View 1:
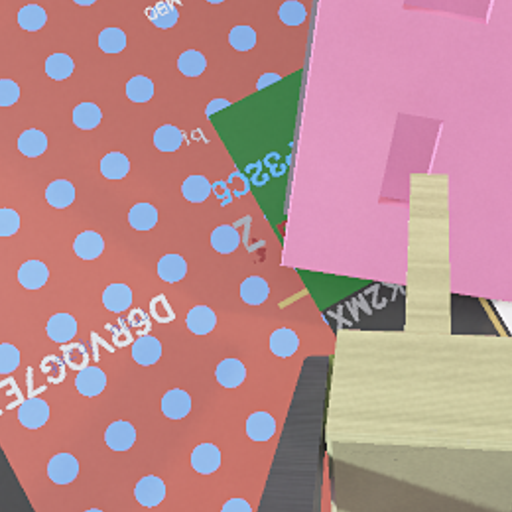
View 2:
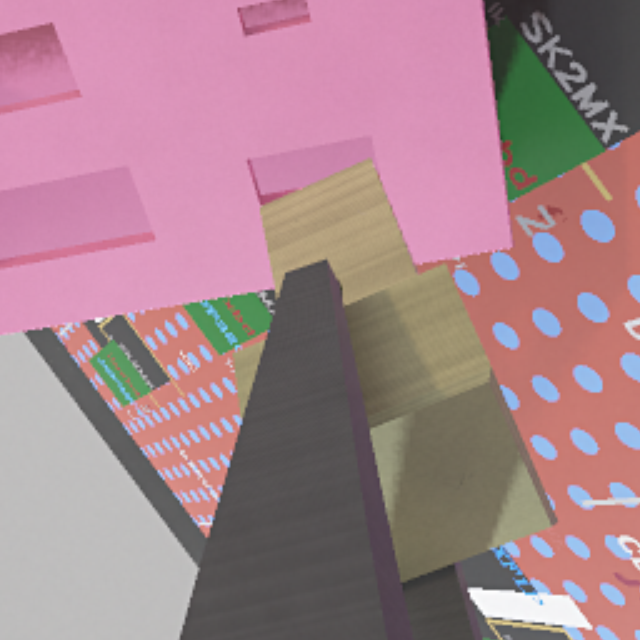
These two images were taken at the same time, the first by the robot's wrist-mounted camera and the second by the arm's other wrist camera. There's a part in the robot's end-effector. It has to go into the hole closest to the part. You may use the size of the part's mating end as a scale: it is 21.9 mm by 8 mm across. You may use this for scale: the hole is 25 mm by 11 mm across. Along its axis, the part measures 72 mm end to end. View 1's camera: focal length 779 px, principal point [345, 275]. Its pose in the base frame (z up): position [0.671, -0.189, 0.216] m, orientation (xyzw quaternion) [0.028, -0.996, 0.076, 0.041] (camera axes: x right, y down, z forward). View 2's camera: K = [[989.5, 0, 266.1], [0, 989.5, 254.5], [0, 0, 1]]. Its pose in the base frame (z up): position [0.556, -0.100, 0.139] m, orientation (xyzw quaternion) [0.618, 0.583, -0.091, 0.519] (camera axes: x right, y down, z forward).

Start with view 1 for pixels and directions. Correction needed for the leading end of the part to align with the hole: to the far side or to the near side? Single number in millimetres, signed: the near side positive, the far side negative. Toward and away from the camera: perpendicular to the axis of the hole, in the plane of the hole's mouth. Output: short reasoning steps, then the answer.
View 1: leading end at [427, 210], hole at [409, 163]
View 2: leading end at [321, 196], hole at [314, 171]
Let g be the gap along the axis, d the offset away from view 1's camera, and s the offset to the right in view 1
s ≈ 3.3 mm
In view 1 it looks 10.7 mm out along the axis: 0.47 g + 0.88 d - 0.02 s = 10.7
In view 2 it looks 4.6 mm out along the axis: 0.52 g - 0.4 d - 0.75 s = 4.6
Solving: g = 16.3 mm, d = 3.5 mm
So: 3.5

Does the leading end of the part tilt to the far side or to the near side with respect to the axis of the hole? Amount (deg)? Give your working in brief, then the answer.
Leading end at [427, 210]
50 mm back along its center line: [424, 385]
If it were straight, that would be at [438, 358]
The difference has a component of 28.5 px to the far side
At about 4.1 px/mm, that's 28.5 / 4.1 = 7.0 mm
Its rear end leans asin(7.0 / 50) = 8° that way, so its leading end points to the near side
So: Near side, 8°

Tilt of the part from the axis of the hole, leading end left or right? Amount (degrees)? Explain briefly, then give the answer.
Leading end at [427, 210]
50 mm back along its center line: [424, 385]
If it were straight, that would be at [438, 358]
The difference has a component of 15.3 px left
At about 5.62 px/mm, that's 15.3 / 5.62 = 2.7 mm
Its rear end leans asin(2.7 / 50) = 3° that way, so its leading end points right
So: Right, 3°

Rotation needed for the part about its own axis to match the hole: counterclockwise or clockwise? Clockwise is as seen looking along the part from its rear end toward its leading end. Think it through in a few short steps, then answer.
Across its leading end, its midline runs from [413, 209] to [440, 210]
Matched to the hole, that would run from [413, 207] to [440, 212]
So it's rolled about 10° counterclockwise
So: Clockwise
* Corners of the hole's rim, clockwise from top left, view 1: [397, 112], [444, 120], [420, 210], [377, 203]
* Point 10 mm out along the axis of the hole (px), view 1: [410, 183]
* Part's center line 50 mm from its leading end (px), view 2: [376, 380]
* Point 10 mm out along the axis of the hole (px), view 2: [314, 198]
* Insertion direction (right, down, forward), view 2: [0.04, -0.59, 0.81]
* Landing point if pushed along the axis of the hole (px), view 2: [321, 151]
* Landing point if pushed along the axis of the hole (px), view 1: [424, 174]

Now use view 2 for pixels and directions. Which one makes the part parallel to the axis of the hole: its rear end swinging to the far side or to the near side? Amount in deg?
Far side, 1°
